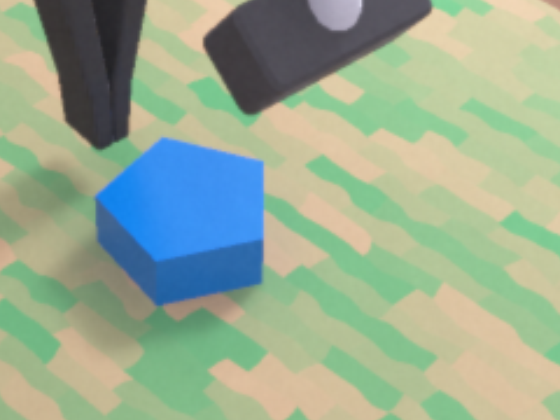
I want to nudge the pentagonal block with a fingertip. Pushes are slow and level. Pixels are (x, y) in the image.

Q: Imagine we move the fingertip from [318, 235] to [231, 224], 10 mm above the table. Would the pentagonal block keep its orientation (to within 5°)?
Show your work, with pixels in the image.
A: In the image, it goes mostly left.
The center of mass is at [188, 220].
The push's line passes through the center of mass.
Pushing left, through the center of mass, slides it with almost no turn.
Answer: Yes.
